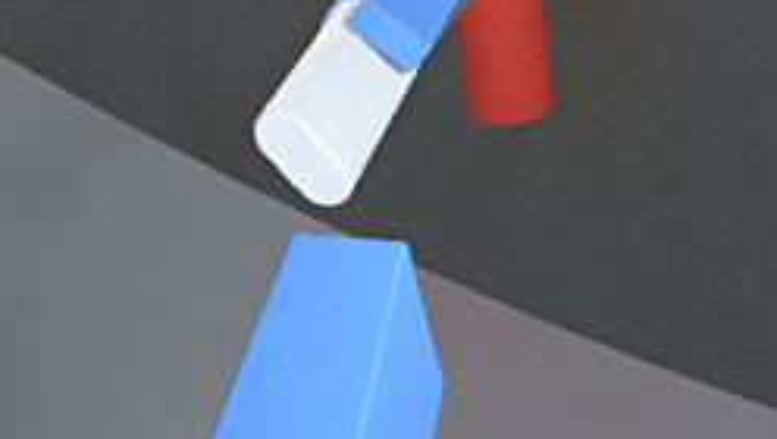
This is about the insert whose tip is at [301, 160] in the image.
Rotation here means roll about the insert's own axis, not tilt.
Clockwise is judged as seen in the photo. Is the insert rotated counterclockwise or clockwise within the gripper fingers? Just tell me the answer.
Clockwise

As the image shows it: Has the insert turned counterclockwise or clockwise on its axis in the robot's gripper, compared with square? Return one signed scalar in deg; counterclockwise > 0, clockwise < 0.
-11
